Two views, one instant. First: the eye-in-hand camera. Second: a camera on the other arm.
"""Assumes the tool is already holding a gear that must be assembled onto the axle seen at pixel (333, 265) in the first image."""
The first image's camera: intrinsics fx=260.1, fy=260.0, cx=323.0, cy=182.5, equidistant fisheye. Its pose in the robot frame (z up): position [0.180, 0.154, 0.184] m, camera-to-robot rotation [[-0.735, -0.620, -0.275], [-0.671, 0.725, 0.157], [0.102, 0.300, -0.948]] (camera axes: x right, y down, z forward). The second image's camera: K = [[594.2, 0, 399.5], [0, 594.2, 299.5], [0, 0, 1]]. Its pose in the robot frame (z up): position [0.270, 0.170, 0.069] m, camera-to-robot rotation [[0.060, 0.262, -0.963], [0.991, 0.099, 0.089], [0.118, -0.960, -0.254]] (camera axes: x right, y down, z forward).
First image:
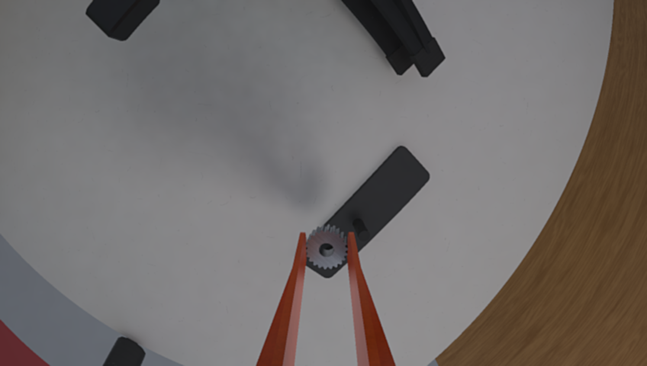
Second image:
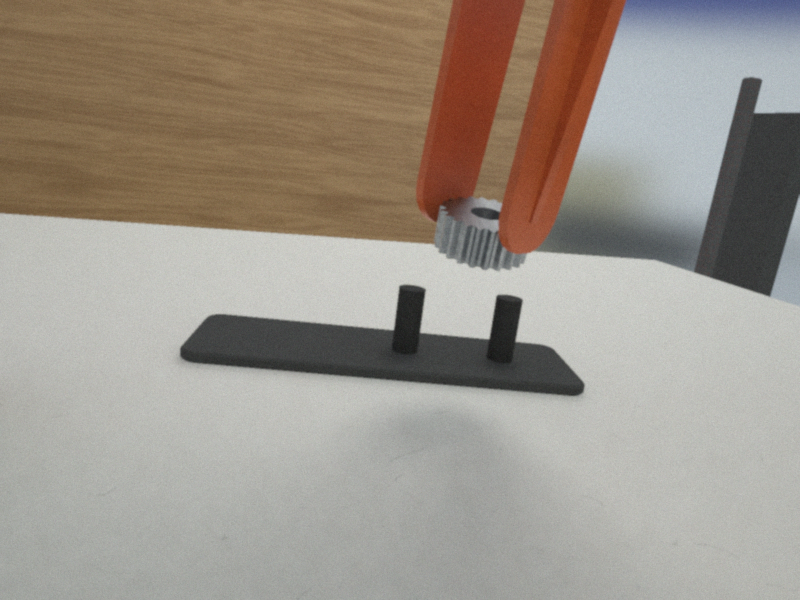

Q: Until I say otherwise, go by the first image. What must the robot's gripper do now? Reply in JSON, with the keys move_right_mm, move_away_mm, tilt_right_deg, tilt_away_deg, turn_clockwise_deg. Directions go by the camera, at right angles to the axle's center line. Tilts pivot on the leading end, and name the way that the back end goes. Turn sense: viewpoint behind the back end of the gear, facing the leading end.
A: {"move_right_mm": 0.7, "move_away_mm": 31.7, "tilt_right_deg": 9, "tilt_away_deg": 11, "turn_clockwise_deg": 0}
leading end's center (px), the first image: (327, 243)
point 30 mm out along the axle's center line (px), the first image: (340, 291)
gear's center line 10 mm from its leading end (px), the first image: (326, 249)
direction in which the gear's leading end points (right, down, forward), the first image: [0.09, -0.14, 0.99]
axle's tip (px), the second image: (509, 297)
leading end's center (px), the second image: (479, 249)
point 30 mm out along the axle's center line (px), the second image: (525, 206)
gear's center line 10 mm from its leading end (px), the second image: (487, 215)
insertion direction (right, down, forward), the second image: [-0.12, 0.96, 0.25]
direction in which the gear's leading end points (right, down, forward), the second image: [-0.14, 0.87, 0.48]
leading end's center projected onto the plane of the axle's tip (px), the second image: (469, 315)
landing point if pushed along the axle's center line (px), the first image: (324, 229)

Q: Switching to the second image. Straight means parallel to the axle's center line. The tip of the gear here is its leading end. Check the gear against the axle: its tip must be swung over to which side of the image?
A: Right

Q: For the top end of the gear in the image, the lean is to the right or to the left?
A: right
